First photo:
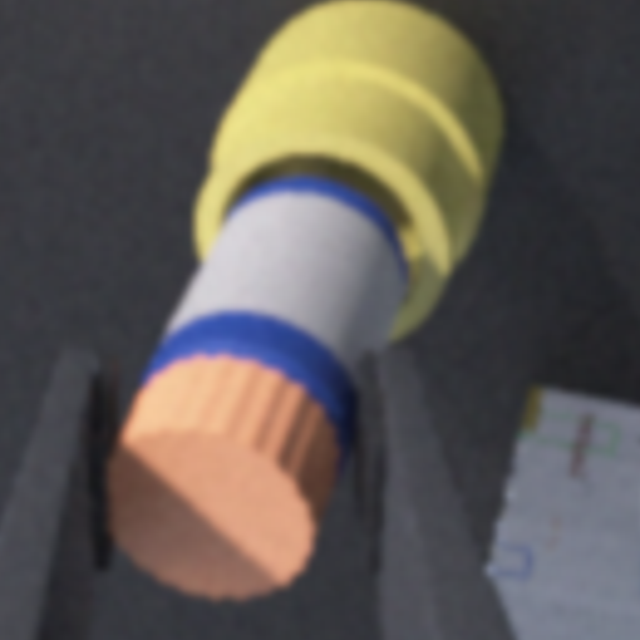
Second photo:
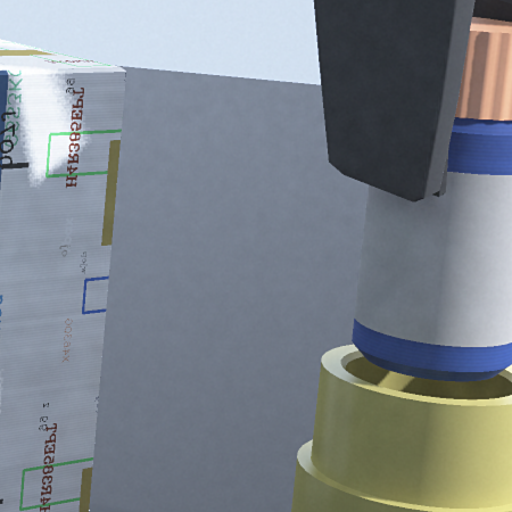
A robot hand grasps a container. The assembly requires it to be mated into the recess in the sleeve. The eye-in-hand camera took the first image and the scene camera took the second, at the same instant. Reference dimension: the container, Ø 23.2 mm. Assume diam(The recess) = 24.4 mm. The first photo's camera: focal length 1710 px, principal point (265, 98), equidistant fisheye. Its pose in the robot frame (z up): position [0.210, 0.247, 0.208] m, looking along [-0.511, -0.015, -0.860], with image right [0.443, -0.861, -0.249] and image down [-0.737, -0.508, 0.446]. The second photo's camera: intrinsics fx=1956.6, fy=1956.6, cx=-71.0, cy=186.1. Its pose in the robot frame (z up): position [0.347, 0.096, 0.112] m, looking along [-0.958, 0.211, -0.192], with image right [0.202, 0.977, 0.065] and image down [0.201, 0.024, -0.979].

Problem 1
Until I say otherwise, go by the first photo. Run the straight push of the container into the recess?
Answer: Yes. It's lined up and straight, so guide it straight in.
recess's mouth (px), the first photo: (320, 245)
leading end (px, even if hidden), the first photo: (317, 253)
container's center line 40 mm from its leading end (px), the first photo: (230, 455)
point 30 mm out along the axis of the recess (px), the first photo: (258, 389)
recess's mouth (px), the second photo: (430, 372)
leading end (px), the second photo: (430, 362)
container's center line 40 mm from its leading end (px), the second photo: (463, 91)
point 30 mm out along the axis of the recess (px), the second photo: (454, 171)
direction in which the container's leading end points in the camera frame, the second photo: [-0.07, 0.98, 0.19]
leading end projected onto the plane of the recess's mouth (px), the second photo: (429, 372)
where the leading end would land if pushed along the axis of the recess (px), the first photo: (320, 246)

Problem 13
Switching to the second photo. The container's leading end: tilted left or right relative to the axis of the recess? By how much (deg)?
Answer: 0 deg

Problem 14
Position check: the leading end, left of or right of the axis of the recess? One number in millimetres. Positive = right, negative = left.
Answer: -0.2
